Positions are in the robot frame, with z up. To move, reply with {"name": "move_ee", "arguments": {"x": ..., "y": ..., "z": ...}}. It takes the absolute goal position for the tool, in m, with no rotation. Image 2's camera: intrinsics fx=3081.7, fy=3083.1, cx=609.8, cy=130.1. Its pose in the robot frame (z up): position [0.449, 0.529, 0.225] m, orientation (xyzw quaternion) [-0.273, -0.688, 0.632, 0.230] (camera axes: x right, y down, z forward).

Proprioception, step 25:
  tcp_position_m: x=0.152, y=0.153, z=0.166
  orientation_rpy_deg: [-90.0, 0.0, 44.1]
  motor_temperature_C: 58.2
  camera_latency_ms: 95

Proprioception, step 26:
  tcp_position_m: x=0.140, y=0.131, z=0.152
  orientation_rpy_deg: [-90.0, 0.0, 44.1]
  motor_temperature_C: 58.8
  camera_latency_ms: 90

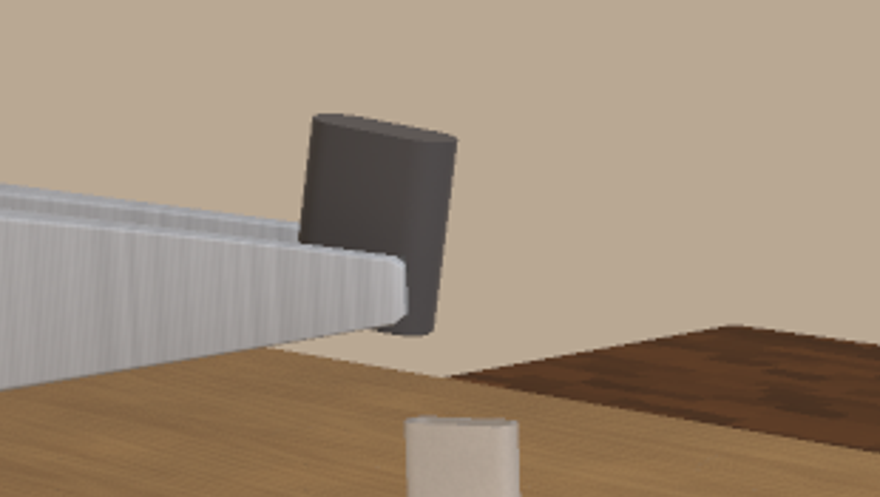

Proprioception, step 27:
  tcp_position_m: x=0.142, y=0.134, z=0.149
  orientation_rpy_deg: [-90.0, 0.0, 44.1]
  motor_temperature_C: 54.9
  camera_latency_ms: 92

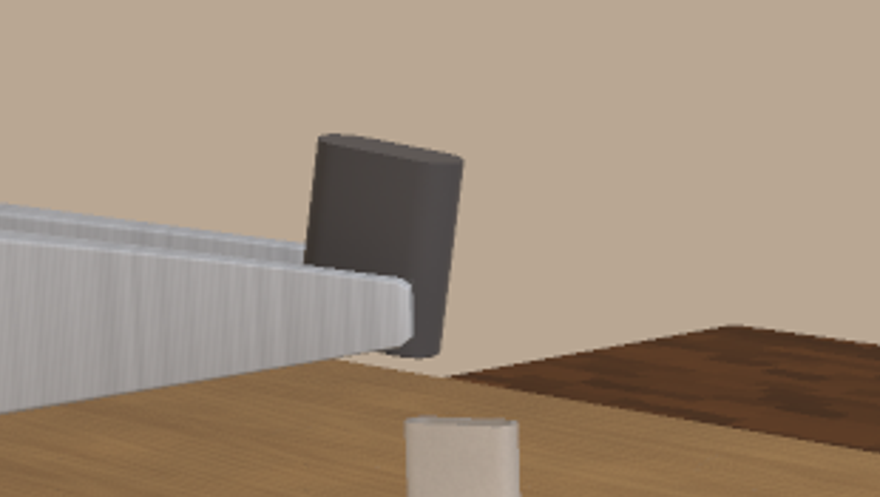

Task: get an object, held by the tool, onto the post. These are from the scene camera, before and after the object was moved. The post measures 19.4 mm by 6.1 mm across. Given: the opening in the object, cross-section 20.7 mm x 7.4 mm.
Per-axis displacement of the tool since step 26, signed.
x=0.002, y=0.003, z=-0.003
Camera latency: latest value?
92 ms
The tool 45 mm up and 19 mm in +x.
{"name": "move_ee", "arguments": {"x": 0.161, "y": 0.134, "z": 0.194}}
